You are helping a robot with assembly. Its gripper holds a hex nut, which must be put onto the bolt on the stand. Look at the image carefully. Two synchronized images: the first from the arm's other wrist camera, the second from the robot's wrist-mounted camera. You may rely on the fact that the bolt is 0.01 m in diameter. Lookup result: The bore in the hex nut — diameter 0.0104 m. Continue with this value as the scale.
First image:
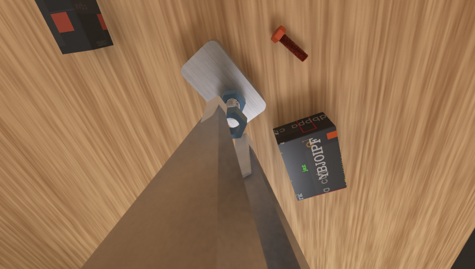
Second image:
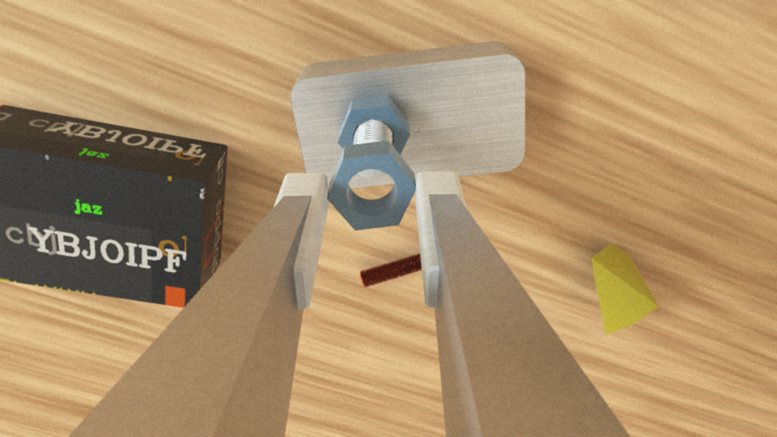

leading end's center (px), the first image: (231, 119)
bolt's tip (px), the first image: (232, 113)
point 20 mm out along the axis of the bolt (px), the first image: (231, 128)
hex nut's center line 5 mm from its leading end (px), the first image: (230, 123)
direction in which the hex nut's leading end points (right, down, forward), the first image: [0.07, -0.50, 0.86]
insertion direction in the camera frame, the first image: [0.00, -0.49, 0.87]
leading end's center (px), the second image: (371, 177)
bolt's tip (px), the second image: (372, 160)
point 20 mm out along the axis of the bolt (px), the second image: (370, 201)
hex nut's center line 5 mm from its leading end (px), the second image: (371, 186)
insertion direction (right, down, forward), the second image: [0.00, -0.49, 0.87]
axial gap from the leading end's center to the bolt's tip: 9.1 mm
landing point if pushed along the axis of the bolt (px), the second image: (372, 160)
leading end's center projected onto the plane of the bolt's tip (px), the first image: (232, 113)
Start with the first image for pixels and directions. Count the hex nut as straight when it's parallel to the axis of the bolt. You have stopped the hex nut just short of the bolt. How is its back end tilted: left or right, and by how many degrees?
Left, 4°
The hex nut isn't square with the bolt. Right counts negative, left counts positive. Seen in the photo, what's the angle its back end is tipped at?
4°
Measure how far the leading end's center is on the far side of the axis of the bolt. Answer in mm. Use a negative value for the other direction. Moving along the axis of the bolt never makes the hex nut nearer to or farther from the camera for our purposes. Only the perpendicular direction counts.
0.0
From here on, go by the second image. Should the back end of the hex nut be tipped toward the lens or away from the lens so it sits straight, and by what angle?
Away from the lens, 4°
